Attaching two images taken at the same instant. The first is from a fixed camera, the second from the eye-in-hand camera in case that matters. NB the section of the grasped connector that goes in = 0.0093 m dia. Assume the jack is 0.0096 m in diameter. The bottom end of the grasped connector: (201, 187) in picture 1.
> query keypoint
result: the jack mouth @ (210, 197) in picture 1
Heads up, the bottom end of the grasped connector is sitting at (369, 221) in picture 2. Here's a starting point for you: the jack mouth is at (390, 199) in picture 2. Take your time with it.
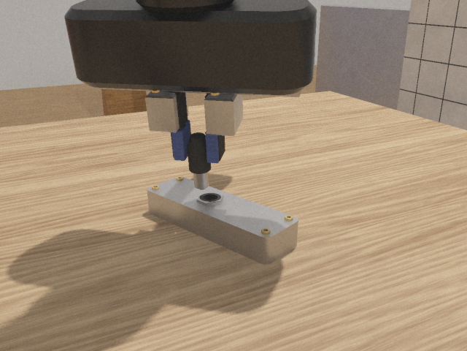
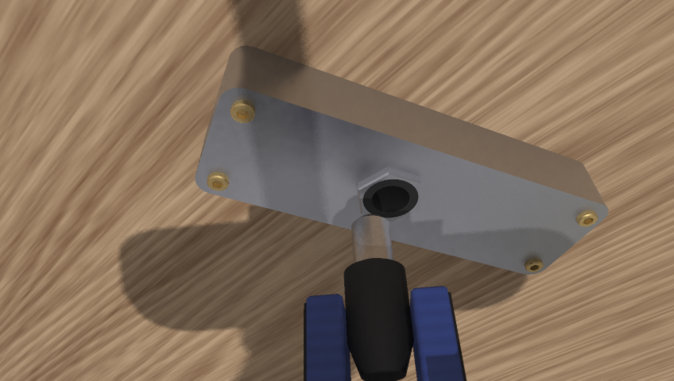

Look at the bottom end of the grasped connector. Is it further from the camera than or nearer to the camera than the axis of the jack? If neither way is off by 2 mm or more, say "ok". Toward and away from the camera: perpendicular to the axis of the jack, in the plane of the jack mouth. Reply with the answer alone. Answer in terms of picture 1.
ok
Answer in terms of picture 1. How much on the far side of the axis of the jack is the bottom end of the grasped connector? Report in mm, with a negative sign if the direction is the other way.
1.4
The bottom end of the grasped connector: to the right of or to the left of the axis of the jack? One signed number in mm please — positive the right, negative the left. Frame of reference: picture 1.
-5.6
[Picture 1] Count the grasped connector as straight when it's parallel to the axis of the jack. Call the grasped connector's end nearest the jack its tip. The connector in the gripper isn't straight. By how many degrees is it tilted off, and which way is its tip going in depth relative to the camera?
8.5°, tip away from the camera
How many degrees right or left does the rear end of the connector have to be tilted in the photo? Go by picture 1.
2.8° right.
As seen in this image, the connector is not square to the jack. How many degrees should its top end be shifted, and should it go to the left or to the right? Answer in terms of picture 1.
2.8 degrees, to the right
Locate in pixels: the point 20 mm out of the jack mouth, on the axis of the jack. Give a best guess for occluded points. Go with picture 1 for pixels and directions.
(209, 168)
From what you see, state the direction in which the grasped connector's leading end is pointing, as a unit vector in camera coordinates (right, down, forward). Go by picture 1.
[0.04, 0.87, 0.50]
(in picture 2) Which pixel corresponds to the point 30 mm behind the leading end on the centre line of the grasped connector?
(380, 341)
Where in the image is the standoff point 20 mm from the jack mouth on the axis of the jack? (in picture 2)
(399, 263)
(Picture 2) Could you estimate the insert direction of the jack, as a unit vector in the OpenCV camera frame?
[-0.03, -0.71, 0.71]
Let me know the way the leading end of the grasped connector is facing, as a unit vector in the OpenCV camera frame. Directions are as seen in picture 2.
[-0.04, -0.81, 0.59]
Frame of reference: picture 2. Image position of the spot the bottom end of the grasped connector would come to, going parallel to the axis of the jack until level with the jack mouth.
(368, 201)
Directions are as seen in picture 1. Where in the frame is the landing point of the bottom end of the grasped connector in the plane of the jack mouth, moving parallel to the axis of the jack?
(201, 196)
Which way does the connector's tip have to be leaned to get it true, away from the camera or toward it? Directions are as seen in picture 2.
Away
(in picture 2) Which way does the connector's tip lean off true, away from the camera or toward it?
Toward
